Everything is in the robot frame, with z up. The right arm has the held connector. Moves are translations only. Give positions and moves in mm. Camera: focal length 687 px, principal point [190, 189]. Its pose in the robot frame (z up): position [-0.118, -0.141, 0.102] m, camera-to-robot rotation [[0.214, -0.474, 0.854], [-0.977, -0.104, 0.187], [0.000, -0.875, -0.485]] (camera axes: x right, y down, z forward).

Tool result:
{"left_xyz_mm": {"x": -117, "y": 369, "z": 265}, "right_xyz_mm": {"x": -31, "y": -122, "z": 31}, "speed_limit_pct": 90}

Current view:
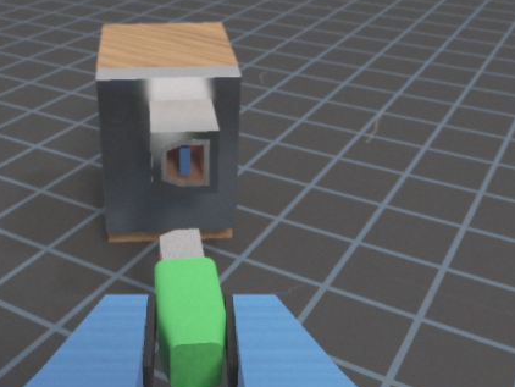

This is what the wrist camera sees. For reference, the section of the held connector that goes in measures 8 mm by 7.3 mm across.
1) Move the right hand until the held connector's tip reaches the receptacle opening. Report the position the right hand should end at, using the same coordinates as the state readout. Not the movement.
{"x": -9, "y": -118, "z": 37}
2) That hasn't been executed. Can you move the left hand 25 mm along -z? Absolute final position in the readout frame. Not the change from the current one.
{"x": -117, "y": 369, "z": 240}
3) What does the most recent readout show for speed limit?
90%
